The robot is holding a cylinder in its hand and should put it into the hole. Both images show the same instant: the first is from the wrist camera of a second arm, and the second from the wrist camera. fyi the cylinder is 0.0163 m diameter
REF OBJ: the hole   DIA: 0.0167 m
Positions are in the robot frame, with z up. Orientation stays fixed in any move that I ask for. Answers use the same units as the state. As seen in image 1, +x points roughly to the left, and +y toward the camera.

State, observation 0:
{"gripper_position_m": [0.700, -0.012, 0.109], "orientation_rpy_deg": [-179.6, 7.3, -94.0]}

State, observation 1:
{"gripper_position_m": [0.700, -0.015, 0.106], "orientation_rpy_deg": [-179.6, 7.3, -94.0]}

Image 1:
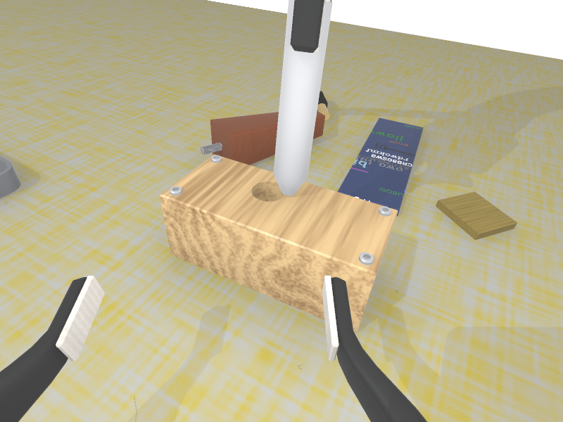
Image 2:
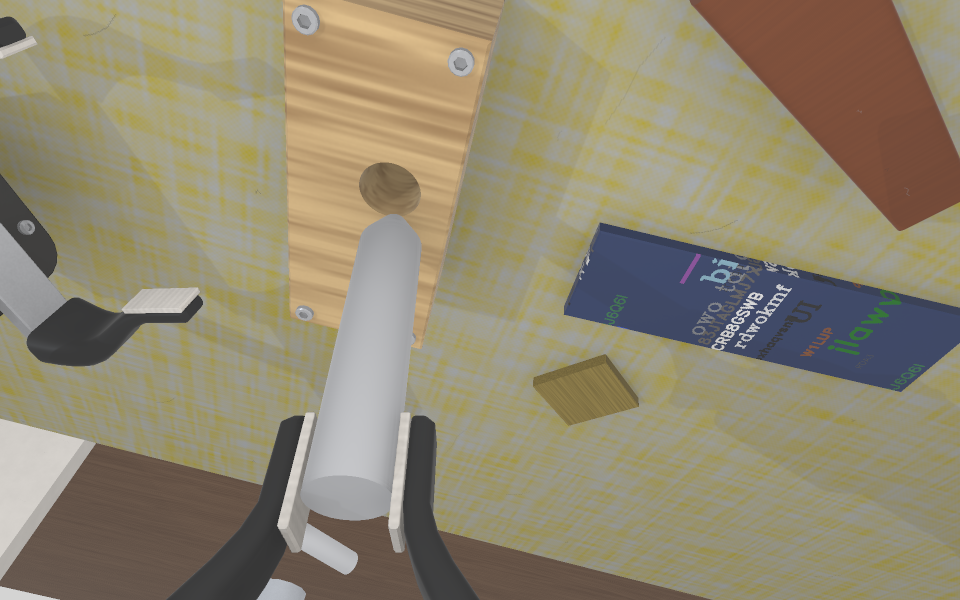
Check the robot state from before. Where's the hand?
[0.700, -0.015, 0.106]

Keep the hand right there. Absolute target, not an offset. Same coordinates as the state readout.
[0.700, -0.015, 0.106]

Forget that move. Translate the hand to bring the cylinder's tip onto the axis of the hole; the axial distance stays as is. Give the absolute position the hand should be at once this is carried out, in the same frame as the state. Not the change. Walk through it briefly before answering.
Now at [0.700, -0.015, 0.106]
Move by [0.010, 0.000, 0.000]
x: 0.700 + 0.010 = 0.710
y: -0.015 + 0.000 = -0.015
z: 0.106 + 0.000 = 0.106
So: [0.710, -0.015, 0.106]
